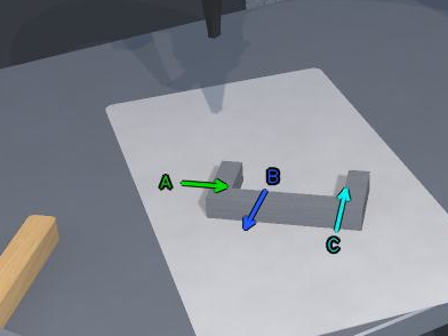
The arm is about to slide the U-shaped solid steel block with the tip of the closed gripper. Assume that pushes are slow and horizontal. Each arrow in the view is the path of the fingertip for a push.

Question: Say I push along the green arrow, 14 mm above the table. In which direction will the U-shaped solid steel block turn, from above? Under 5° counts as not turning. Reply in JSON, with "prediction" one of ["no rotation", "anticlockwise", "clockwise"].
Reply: {"prediction": "no rotation"}
